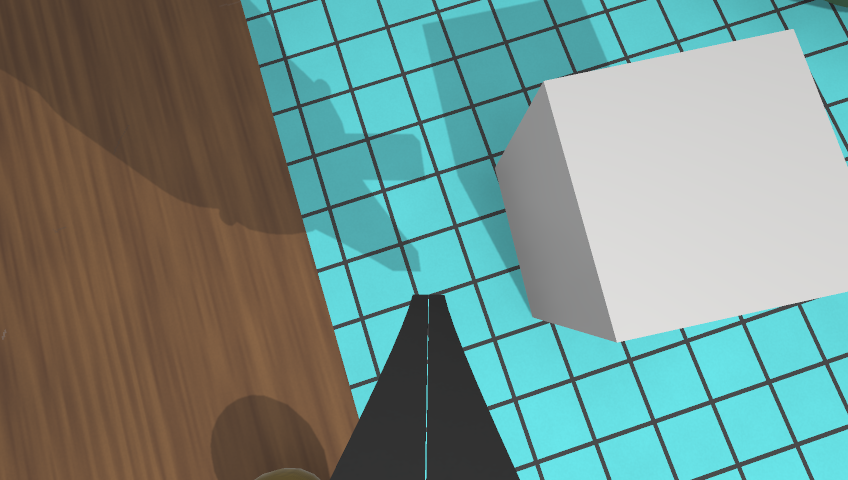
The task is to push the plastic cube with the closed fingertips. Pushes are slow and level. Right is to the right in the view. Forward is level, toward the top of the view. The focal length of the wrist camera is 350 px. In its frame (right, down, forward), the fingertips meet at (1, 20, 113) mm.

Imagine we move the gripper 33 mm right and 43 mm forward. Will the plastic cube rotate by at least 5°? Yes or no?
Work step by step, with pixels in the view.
The push goes from (428, 301) to (526, 171).
In the view, it goes mostly up.
The center of mass is at (632, 207). Projected to the push's height, it's at (609, 215).
The push's line passes left of the center of mass.
Pushing up, left of the center of mass, turns it clockwise.
Answer: Yes

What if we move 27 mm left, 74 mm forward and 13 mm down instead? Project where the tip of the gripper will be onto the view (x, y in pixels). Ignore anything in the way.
(357, 107)

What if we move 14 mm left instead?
(385, 301)

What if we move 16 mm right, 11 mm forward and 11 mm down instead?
(472, 268)
